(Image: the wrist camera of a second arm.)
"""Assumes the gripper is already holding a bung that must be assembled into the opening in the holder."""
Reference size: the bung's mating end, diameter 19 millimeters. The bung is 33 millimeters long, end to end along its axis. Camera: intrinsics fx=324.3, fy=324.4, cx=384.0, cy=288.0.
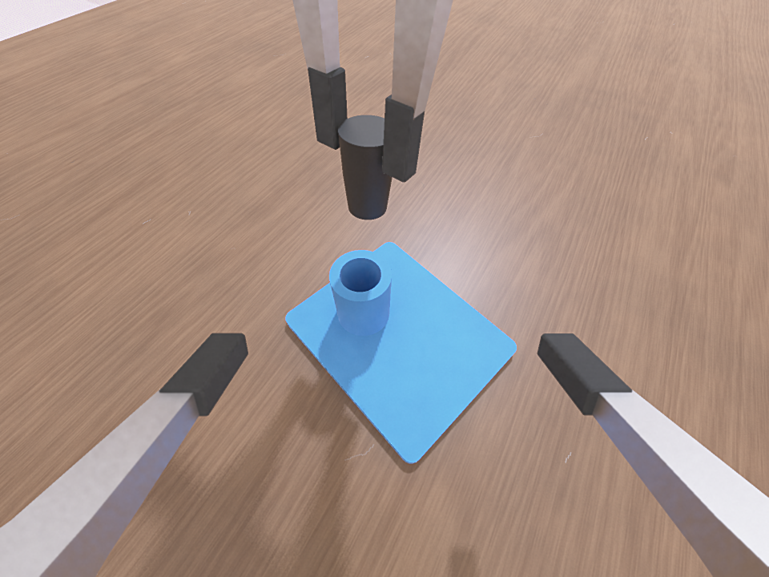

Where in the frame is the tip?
x=367, y=206

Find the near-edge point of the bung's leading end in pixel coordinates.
x=368, y=220

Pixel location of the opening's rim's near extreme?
x=361, y=292

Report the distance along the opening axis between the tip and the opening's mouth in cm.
3.03 cm

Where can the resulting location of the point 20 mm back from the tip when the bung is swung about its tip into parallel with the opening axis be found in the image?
x=365, y=165

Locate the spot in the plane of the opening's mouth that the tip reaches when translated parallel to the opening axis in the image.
x=369, y=252

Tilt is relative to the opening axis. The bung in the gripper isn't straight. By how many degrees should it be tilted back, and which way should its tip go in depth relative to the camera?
3.1°, tip away from the camera

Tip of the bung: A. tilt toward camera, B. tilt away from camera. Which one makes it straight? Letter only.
B

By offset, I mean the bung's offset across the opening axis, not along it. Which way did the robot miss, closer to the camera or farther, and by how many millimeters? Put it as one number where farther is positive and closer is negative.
+13.2 mm

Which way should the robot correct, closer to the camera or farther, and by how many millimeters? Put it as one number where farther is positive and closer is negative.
-13.2 mm

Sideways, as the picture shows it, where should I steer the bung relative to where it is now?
Further left

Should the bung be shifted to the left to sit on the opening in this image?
Yes

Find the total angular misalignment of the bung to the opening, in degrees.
3.8
